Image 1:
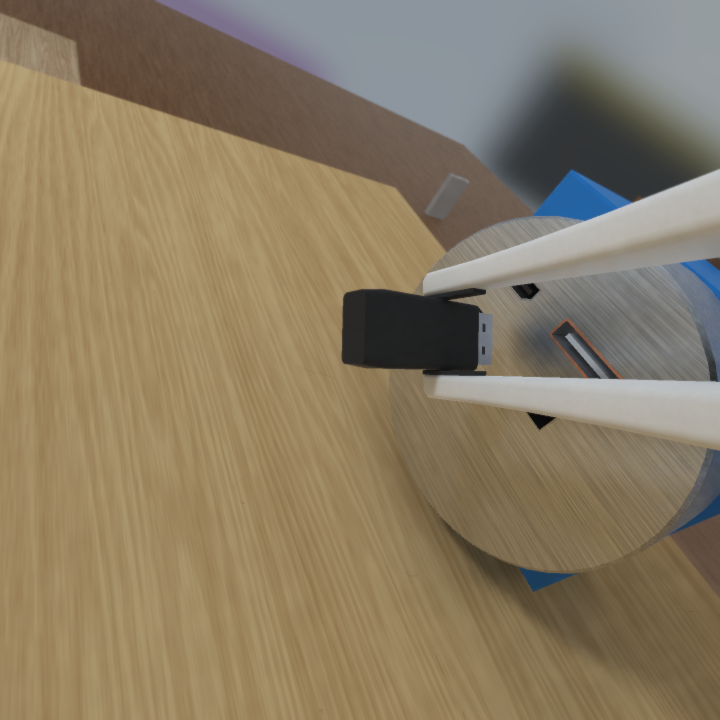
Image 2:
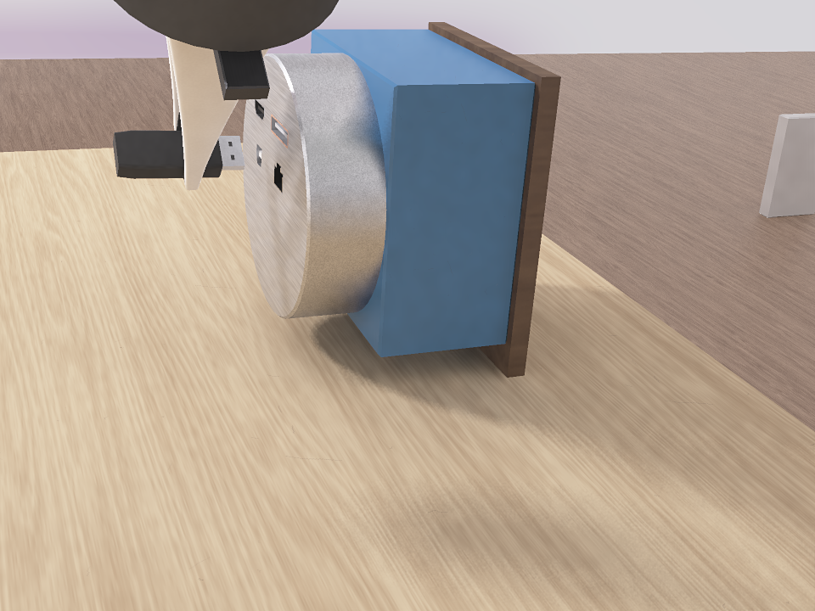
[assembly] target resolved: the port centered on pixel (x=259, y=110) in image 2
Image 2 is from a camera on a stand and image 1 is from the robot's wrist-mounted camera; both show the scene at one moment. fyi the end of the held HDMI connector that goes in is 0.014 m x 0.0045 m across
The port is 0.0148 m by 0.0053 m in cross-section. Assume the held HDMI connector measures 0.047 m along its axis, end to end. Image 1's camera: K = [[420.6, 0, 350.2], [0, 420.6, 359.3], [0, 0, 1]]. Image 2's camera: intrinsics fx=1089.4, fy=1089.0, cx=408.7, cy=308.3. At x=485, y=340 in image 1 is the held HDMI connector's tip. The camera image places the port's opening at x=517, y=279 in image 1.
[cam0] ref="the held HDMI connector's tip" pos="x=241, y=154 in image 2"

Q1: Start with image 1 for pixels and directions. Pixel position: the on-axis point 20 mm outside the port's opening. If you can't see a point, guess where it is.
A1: x=473, y=270
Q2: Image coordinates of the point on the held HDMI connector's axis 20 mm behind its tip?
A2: x=438, y=335
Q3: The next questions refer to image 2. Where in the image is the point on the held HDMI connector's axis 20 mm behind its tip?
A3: x=189, y=154
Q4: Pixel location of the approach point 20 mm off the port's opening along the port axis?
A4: x=208, y=111
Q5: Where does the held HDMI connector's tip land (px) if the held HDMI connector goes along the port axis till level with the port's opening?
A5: x=266, y=153
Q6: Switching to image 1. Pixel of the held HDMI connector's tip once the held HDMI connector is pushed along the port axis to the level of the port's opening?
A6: x=506, y=341
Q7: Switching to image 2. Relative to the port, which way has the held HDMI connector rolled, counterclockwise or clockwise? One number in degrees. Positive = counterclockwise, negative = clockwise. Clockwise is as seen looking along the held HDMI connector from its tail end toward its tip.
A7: -40
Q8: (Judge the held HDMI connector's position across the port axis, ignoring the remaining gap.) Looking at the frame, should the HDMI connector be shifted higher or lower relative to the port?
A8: Higher
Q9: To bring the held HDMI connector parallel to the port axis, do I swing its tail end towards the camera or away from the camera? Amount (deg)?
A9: 1° away
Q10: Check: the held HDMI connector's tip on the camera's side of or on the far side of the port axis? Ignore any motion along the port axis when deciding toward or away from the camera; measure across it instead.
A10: Camera's side
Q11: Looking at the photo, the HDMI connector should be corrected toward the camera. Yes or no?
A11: No
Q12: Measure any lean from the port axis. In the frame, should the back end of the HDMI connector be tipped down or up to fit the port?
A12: down
